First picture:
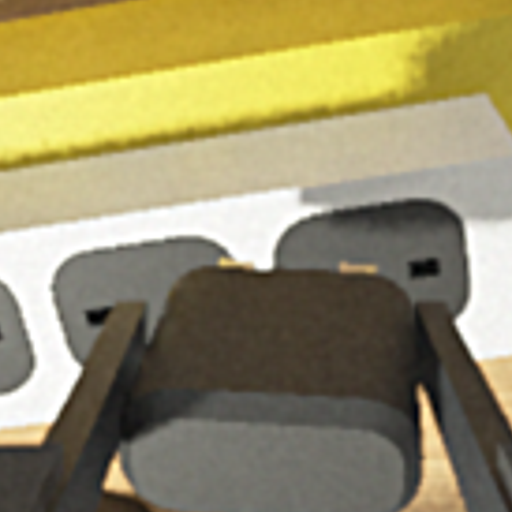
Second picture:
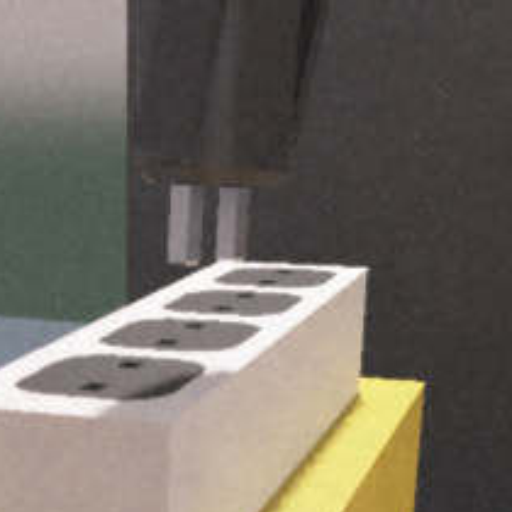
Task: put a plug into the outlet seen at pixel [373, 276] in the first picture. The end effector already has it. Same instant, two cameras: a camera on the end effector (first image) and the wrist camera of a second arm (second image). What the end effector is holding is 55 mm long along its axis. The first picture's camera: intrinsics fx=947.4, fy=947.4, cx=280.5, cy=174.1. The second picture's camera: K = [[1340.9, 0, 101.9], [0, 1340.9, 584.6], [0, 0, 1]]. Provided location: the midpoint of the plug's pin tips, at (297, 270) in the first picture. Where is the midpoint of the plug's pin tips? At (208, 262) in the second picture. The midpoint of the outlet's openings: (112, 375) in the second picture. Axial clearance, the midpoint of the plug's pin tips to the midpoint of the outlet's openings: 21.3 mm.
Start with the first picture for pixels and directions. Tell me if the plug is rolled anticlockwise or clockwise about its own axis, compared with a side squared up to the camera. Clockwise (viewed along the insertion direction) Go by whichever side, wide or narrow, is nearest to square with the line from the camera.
Anticlockwise

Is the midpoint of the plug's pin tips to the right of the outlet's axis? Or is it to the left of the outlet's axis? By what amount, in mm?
Left, 14.6 mm

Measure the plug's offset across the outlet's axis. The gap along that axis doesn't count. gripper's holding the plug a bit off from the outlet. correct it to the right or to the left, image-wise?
to the right

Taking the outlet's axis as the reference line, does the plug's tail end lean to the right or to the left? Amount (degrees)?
Left, 5 deg

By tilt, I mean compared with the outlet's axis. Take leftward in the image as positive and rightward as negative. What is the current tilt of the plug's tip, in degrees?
-5°

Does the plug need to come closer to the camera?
No.

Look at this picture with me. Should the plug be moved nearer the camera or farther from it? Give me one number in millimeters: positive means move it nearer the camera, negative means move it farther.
-14.9 mm

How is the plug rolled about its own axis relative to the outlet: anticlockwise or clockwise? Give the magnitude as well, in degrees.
Clockwise, 10 deg
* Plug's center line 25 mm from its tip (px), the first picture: (285, 345)
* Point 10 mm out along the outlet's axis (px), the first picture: (377, 300)
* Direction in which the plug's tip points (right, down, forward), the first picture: [0.09, -0.39, 0.92]
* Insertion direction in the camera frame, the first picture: [0.00, -0.39, 0.92]
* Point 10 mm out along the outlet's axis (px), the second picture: (112, 326)
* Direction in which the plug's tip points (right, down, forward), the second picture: [-0.04, 0.96, 0.28]
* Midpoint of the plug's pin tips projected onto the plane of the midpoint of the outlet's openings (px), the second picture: (205, 367)
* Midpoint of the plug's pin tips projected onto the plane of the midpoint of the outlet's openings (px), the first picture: (296, 220)

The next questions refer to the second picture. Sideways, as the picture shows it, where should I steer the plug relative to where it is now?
Further left

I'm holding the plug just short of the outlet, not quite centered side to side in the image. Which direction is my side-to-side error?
Rightward.

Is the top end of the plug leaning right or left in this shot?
Right.
